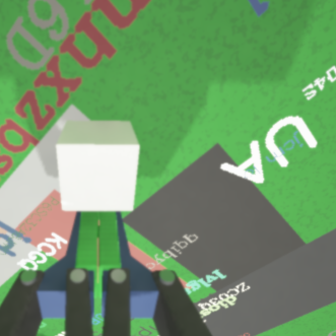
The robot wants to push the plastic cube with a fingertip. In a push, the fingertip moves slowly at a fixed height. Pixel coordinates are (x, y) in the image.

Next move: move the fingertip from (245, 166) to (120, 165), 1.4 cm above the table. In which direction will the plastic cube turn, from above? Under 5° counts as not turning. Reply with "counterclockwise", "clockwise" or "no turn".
no turn
